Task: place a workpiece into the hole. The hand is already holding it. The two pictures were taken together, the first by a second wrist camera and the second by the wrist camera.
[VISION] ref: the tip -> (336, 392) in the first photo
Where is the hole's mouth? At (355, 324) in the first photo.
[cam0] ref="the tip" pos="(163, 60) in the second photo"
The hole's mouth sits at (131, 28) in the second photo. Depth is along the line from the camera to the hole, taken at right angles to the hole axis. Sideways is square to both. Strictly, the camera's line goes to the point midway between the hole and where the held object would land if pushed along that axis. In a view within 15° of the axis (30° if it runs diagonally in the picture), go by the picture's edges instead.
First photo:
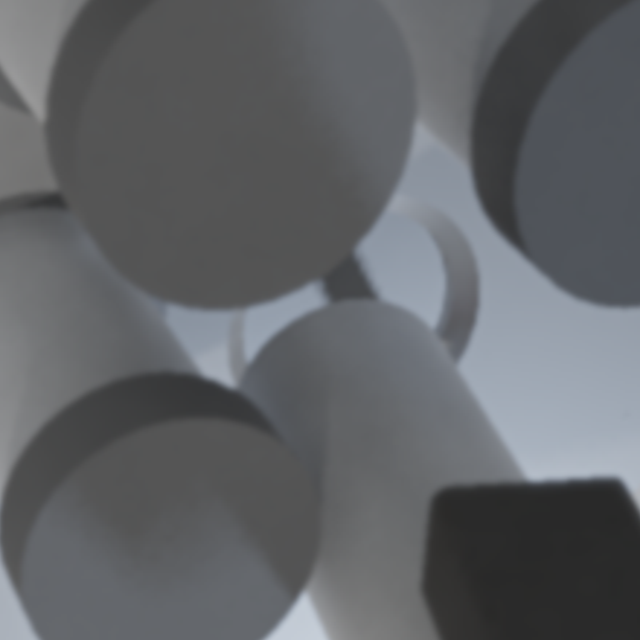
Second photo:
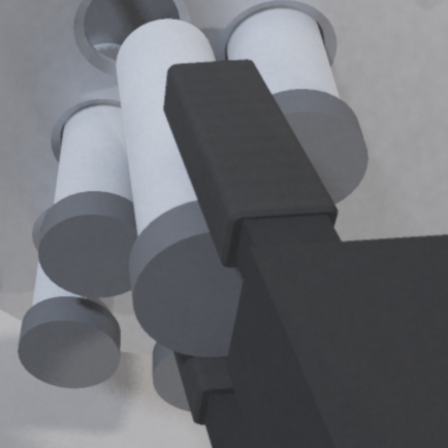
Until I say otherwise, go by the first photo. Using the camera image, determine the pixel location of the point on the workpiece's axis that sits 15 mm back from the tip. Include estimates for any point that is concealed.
(392, 495)
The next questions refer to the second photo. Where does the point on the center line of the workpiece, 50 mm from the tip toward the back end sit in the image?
(198, 214)
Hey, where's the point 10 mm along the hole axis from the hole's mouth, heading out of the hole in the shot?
(130, 53)
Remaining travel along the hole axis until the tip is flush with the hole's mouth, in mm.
11.8 mm
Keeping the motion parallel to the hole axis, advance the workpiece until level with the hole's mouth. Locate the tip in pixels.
(162, 31)
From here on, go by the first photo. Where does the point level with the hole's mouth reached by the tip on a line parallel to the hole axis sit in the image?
(286, 331)
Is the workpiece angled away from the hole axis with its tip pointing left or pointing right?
right
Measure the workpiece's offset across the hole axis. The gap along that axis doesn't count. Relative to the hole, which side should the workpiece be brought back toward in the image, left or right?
Right
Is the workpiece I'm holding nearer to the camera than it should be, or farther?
It's nearer than it should be.
